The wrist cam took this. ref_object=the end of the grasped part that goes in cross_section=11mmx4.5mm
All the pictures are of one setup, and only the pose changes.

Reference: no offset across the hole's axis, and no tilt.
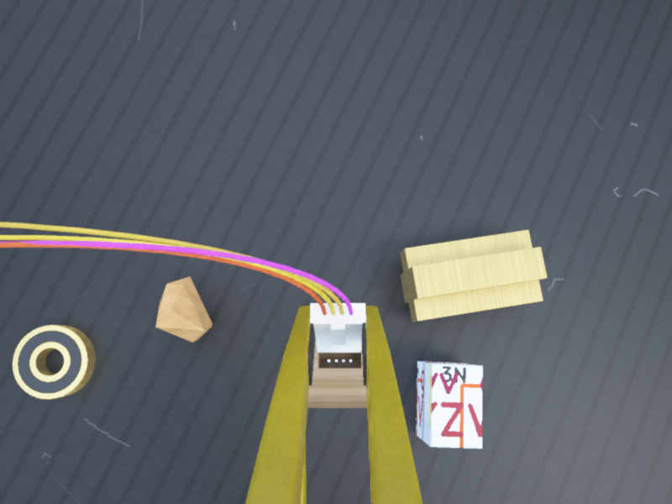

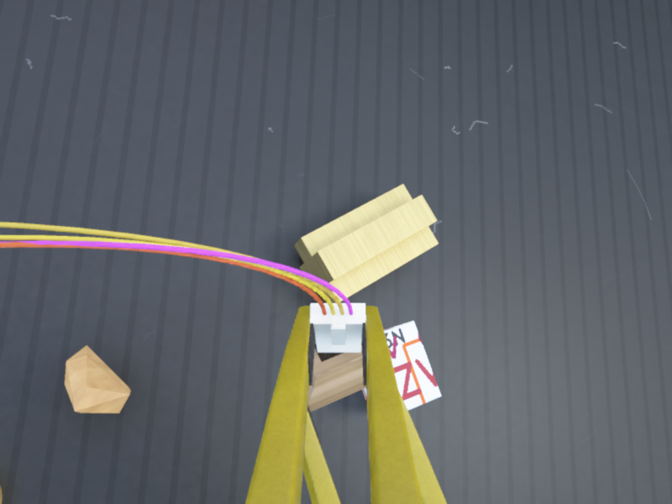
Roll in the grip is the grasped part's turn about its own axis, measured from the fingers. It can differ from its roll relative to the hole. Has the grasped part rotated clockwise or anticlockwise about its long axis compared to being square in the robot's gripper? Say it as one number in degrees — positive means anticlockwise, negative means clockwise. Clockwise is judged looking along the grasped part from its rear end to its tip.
0.0

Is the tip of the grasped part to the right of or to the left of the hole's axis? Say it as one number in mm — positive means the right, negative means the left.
0.3

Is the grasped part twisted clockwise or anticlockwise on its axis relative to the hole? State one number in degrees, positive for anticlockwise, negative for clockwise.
-25.4

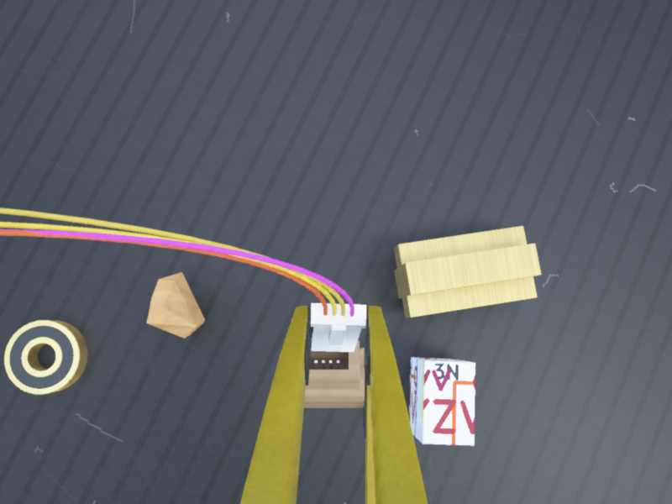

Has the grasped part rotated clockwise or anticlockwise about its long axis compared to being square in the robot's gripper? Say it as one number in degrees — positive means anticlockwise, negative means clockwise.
0.0

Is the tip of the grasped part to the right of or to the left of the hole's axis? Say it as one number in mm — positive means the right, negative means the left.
1.8

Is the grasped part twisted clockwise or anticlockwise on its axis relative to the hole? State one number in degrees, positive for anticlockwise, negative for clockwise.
0.2

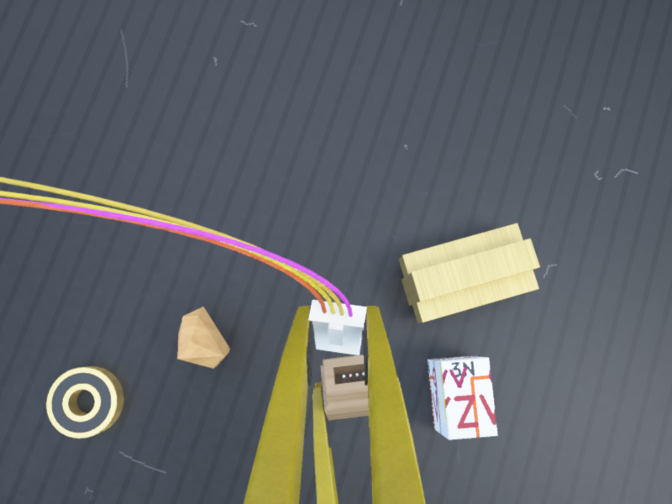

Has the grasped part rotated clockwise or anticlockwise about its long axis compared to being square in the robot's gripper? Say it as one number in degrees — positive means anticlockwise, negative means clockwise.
-8.6

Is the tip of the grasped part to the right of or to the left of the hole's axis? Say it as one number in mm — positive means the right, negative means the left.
-2.3

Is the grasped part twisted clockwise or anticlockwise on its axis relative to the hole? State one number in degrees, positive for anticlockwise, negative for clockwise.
-14.6

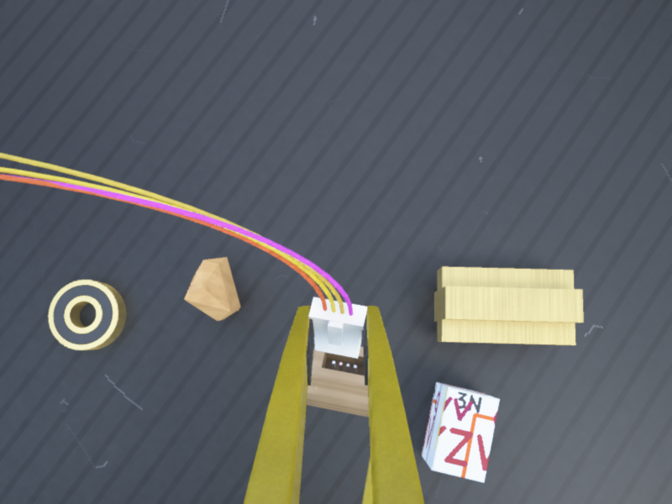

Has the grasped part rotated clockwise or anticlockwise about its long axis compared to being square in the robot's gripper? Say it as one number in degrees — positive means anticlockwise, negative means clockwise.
-11.3

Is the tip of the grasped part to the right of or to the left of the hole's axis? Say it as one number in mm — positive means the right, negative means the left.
-1.5

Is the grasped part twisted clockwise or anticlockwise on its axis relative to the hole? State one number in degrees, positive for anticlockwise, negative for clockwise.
-0.1

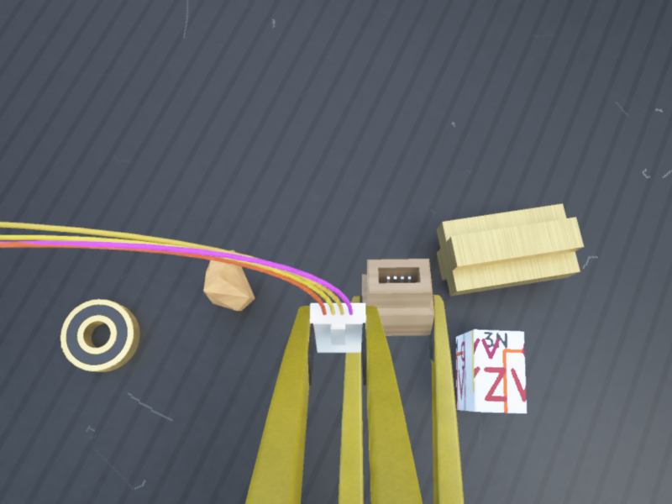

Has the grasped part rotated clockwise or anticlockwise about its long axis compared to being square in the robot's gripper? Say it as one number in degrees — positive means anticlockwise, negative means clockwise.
0.0

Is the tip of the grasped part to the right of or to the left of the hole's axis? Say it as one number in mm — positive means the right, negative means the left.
-15.8

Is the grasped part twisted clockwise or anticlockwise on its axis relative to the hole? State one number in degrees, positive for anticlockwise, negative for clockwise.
0.0

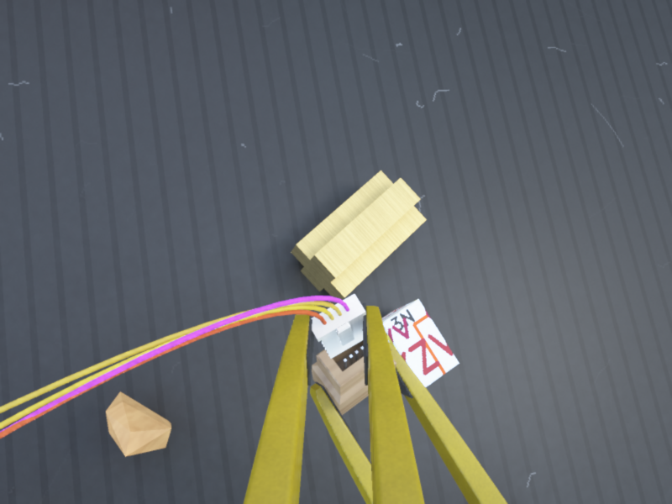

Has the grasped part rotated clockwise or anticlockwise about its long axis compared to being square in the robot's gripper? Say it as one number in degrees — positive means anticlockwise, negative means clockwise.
29.4

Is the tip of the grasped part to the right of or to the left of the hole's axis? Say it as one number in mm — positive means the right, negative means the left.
-2.3

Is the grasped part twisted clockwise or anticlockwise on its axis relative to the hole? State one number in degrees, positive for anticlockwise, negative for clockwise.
-7.3

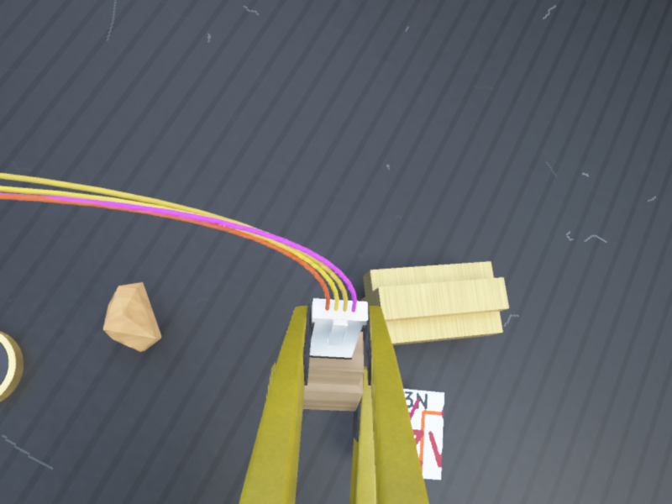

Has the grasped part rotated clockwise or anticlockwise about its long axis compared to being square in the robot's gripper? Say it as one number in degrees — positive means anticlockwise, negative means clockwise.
0.5

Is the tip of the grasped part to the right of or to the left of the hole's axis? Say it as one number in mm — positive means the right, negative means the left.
0.1

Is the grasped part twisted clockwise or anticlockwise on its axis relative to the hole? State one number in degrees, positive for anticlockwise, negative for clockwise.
0.0
